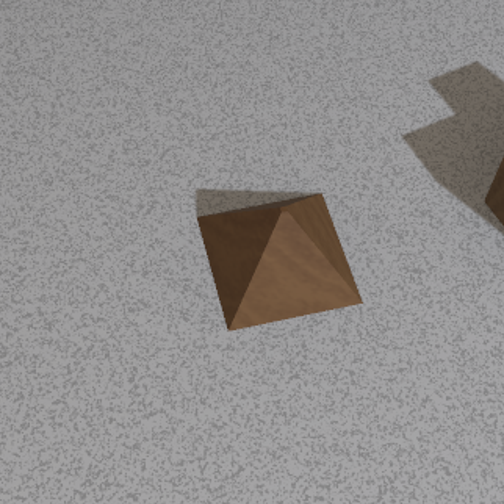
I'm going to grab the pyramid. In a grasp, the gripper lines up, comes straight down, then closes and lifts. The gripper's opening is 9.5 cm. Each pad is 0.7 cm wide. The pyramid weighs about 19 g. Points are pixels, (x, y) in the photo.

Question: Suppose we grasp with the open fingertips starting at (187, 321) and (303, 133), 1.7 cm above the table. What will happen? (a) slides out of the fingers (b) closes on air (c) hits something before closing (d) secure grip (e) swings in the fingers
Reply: a
